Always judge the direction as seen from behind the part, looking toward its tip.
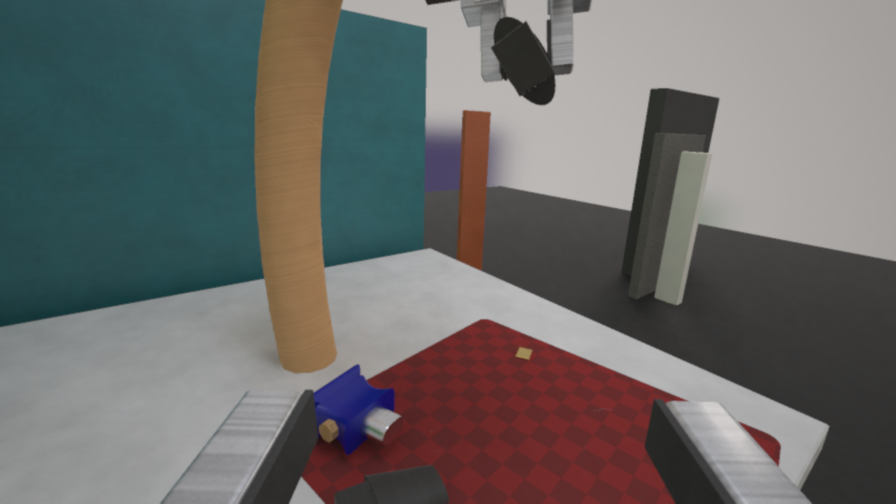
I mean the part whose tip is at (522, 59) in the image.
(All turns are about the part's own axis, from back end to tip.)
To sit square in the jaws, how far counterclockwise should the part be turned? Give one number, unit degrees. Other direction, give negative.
29

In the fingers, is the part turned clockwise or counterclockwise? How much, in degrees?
Clockwise, 29°
